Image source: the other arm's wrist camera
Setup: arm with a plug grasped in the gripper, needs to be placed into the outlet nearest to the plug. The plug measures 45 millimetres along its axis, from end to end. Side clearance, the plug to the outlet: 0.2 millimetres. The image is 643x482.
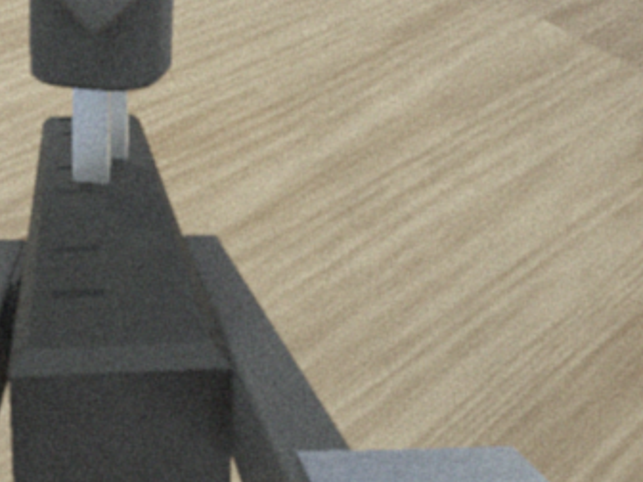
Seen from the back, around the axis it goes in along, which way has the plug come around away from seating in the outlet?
Clockwise
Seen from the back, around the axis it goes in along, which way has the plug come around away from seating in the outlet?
Clockwise
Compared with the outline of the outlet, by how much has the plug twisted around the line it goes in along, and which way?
Clockwise, 19°.
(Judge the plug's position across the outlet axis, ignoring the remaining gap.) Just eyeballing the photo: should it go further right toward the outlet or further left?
It should go further left.
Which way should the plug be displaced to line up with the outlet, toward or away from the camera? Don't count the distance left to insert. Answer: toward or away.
toward
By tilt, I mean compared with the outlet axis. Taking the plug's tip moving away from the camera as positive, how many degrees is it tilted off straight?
3°
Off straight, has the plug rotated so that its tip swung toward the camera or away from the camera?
Away from the camera
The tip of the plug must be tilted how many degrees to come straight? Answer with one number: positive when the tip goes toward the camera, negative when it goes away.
+3°
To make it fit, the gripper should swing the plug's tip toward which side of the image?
Right
